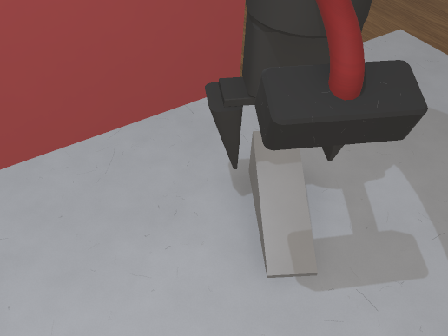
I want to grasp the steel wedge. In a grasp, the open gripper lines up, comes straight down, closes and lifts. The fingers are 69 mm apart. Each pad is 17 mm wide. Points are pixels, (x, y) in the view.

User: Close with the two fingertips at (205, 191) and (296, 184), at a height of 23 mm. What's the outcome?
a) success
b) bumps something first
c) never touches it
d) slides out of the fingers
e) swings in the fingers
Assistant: b
